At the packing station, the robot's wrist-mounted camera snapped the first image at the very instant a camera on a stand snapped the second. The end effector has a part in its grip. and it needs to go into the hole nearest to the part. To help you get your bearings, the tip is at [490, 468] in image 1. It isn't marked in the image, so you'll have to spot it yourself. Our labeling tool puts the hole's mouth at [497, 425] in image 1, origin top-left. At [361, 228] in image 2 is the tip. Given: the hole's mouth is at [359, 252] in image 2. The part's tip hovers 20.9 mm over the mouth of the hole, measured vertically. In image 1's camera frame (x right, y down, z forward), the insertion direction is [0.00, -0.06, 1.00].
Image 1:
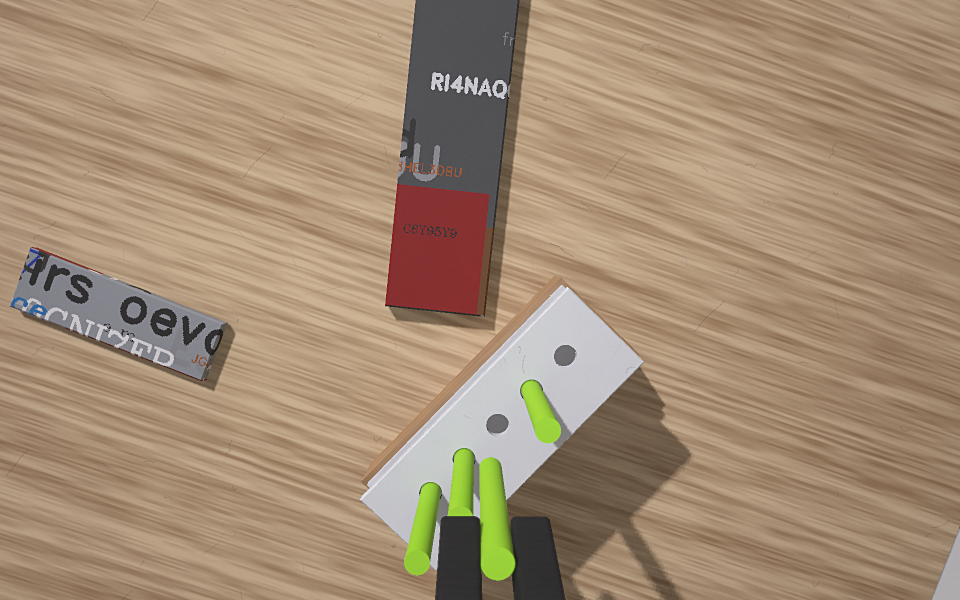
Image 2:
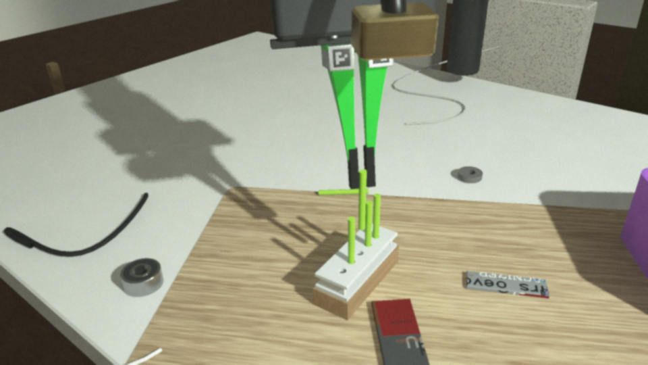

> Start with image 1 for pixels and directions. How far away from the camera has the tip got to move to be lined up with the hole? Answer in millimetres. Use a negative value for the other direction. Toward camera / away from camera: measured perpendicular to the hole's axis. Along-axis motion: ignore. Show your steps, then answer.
Image 1: tip at [490, 468], hole at [497, 425]
Image 2: tip at [361, 228], hole at [359, 252]
Let g be the gap along the axis, d the offset away from image 1's camera, and s the offset to the right in image 1
s ≈ -2.9 mm
In image 1 it looks 10.1 mm out along the axis: 0.25 g + 0.97 d + 0.03 s = 10.1
In image 2 it looks 20.0 mm out along the axis: 0.79 g + 0.58 d - 0.2 s = 20.0
Solving: g = 20.8 mm, d = 5.1 mm
So: -5.1
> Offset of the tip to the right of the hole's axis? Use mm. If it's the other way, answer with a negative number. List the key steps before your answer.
Tip at [490, 468], hole at [497, 425]
Gap along the axis ≈ 20.9 mm
Pushed straight in, it lands at [488, 444]
Its miss has a component of 10.6 px to the left
Scale that way ≈ 3.62 px/mm
Offset = 10.6 / 3.62 = 2.9 mm
So: -2.9
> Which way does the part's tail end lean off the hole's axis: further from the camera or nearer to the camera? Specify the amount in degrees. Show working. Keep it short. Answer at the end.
If it were straight, the part would be seen about 18° from end-on
It's seen about 16° from end-on
Its tail end leans 18 - 16 = 2° nearer to the camera, so its tip points further from the camera
So: nearer, 2 deg
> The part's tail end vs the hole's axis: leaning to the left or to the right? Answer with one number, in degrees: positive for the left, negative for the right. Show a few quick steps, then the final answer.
Tip at [490, 468]
50 mm back along its center line: [497, 553]
If it were straight, that would be at [496, 562]
The difference has a component of 1.3 px to the right
At about 5.92 px/mm, that's 1.3 / 5.92 = 0.2 mm
Its tail end leans asin(0.2 / 50) = 0° that way
So: 0
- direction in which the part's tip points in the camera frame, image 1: [-0.01, -0.03, 1.00]
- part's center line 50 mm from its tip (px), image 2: [362, 175]
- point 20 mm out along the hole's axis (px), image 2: [360, 233]
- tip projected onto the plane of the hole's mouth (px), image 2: [361, 248]
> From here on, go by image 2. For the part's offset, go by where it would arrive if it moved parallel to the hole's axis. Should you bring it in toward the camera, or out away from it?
In toward the camera
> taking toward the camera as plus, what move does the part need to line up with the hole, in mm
+5.8 mm
